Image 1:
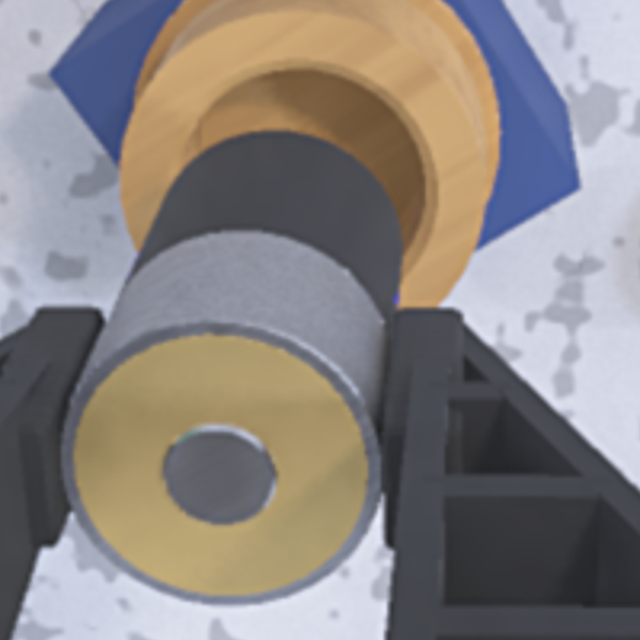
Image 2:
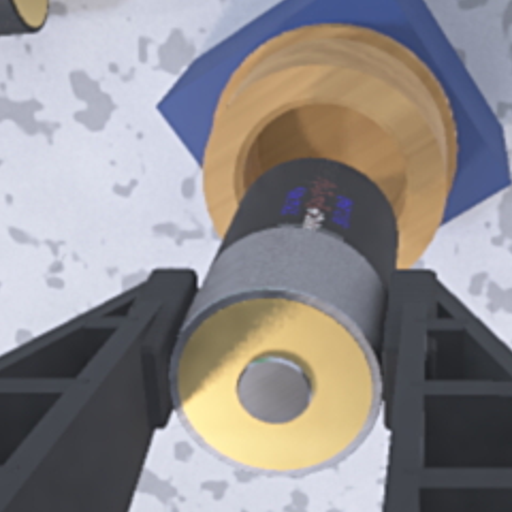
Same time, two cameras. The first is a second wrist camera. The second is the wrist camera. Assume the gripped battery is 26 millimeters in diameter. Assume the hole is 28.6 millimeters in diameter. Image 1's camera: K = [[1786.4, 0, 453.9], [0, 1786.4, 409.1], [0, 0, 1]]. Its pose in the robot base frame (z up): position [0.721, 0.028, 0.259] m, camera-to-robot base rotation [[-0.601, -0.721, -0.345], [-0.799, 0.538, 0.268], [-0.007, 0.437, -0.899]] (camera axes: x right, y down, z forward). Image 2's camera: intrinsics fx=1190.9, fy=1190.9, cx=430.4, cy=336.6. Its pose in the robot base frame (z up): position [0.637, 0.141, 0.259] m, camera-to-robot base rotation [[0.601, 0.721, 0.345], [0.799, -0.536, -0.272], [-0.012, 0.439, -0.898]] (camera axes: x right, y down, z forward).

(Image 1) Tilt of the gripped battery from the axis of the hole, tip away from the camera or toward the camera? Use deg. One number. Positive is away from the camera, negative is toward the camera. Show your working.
Tip at [279, 248]
50 mm back along its center line: [221, 470]
If it were straight, that would be at [219, 471]
The difference has a component of 1.1 px toward the camera
At about 11.01 px/mm, that's 1.1 / 11.01 = 0.1 mm
Its rear end leans asin(0.1 / 50) = 0° that way
=> 0
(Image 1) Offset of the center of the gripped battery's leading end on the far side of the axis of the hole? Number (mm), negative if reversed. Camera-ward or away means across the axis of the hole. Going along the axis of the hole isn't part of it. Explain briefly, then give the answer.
Image 1: tip at [279, 248], hole at [302, 193]
Image 2: tip at [316, 235], hole at [324, 186]
Let g be the gap along the axis, d the offset away from image 1's camera, and s the offset to the right in image 1
s ≈ -0.9 mm
In image 1 it looks 6.2 mm out along the axis: 0.34 g + 0.94 d + 0.01 s = 6.2
In image 2 it looks 7.7 mm out along the axis: 0.34 g - 0.94 d + 0.02 s = 7.7
Solving: g = 20.5 mm, d = -0.8 mm
=> -0.8
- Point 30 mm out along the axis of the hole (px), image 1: [277, 291]
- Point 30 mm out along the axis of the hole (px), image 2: [306, 251]
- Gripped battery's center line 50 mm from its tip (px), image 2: [275, 387]
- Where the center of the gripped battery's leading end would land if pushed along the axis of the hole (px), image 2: [328, 192]
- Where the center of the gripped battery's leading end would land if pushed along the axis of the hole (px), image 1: [296, 184]
